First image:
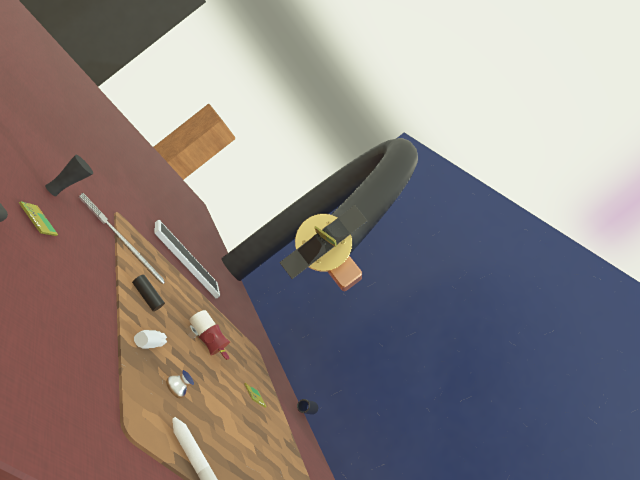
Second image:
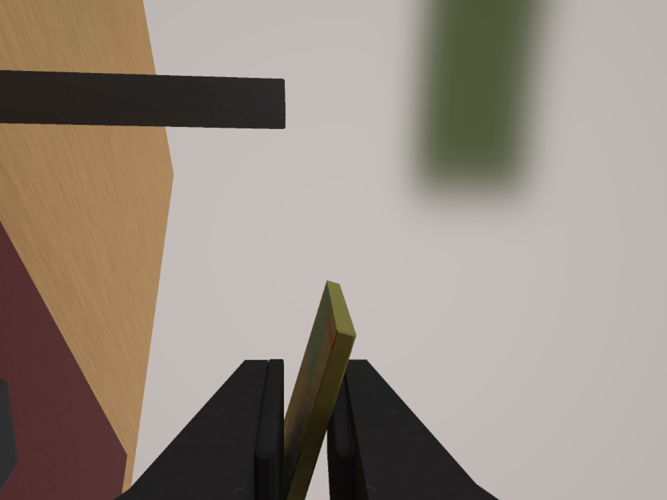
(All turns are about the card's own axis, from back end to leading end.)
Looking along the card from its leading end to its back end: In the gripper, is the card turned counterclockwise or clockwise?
Counterclockwise
